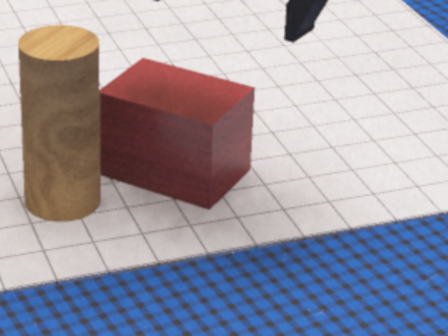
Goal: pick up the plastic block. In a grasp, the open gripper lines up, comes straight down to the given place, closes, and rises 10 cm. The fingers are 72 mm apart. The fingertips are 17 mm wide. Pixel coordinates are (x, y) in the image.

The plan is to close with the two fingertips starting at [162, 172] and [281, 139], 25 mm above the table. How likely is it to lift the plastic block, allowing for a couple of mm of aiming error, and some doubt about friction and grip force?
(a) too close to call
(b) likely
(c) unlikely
c
